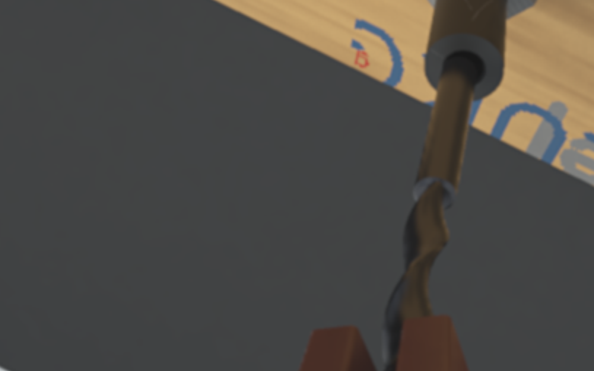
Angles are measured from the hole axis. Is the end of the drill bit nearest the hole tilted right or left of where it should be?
right
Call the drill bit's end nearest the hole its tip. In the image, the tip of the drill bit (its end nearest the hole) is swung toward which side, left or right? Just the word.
right
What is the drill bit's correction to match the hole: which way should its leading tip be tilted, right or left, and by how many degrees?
Left, 2 degrees
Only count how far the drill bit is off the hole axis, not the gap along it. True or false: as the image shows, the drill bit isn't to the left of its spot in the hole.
False
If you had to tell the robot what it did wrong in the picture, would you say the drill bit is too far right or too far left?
I'd say it's too far left.
